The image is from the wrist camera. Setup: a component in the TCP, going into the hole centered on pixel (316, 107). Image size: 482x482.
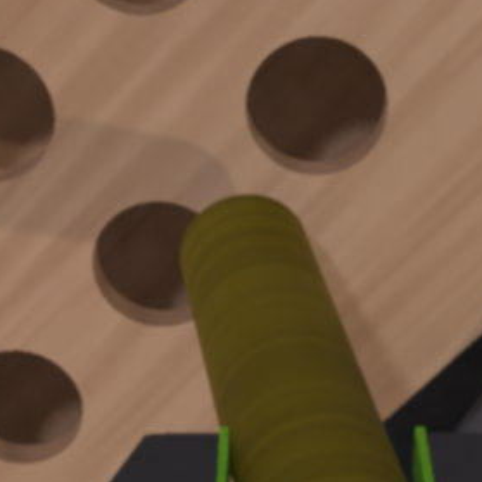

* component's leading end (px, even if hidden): (243, 250)
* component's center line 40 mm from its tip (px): (300, 427)
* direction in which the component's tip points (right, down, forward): [-0.16, -0.54, 0.82]
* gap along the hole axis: 12 mm
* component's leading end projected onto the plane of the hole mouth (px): (245, 215)
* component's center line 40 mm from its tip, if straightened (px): (235, 402)
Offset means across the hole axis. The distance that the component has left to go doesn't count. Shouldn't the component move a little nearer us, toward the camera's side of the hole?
Yes
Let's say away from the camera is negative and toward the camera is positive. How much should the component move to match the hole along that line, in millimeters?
+14 mm
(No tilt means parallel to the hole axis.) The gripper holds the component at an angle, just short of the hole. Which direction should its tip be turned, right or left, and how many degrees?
Right, 9 degrees
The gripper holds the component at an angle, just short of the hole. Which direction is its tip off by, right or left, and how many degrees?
Left, 9 degrees
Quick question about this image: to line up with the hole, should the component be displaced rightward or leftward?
It should be displaced rightward.
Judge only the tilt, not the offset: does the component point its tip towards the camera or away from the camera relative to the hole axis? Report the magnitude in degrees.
towards, 5°
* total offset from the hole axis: 17 mm
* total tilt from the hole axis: 11°
